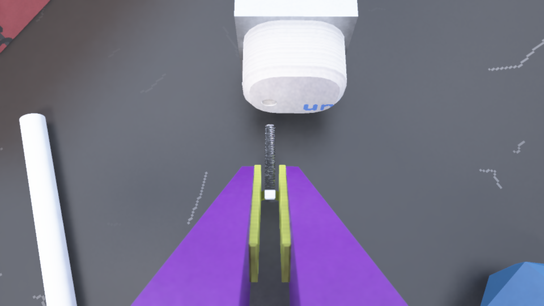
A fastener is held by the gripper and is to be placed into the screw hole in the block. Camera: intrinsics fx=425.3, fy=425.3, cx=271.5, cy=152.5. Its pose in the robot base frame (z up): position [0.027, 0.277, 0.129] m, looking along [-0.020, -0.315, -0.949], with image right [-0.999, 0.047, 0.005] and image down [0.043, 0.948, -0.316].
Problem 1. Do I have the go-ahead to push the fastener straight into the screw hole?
Yes. It's lined up and straight, so slide it straight in.
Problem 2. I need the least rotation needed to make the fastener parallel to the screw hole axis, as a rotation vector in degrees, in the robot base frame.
[0, 0, 0]
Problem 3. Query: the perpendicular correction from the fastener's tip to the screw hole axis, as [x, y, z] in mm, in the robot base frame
[0.3, 0.0, 0.0]
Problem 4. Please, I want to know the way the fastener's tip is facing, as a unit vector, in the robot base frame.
[-0.05, -1.00, 0.01]
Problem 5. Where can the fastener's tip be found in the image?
(270, 126)
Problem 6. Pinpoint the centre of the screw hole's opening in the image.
(269, 102)
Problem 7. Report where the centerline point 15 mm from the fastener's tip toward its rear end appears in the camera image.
(270, 176)
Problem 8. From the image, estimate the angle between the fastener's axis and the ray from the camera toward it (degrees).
68
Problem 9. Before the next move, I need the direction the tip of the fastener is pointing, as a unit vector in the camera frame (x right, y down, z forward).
[0.00, -0.95, 0.31]
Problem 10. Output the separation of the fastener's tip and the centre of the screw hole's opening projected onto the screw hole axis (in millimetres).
7.4
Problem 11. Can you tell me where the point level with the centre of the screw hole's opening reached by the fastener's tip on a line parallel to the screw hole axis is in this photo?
(270, 102)
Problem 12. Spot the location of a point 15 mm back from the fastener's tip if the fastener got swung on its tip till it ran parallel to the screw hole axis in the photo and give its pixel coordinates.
(270, 176)
